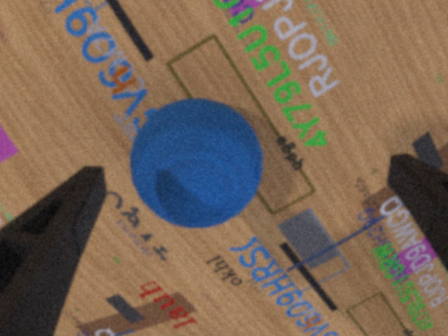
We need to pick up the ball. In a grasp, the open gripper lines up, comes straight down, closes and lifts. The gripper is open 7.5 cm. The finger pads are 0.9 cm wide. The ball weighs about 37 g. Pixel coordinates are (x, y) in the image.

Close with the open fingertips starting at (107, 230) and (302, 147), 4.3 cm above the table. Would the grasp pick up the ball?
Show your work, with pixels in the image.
Way in: clear.
The fingers overlap it by 0.6 cm from their tips.
They meet a corner or a slope.
That's too steep for friction to hold.
Answer: No
